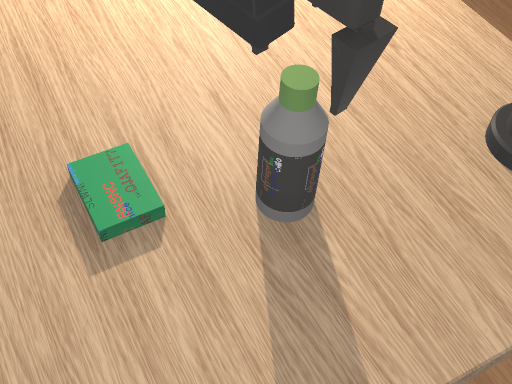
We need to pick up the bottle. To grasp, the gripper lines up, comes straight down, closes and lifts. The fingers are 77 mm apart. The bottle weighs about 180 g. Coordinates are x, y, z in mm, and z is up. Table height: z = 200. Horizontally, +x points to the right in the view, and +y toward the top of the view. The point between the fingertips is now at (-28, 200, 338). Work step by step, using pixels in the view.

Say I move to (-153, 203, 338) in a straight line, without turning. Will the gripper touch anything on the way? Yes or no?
Path of the gripper's tip: (297, 79) to (124, 70)
Height above the table: 138 mm to 138 mm
Nothing is in the way.
Answer: No
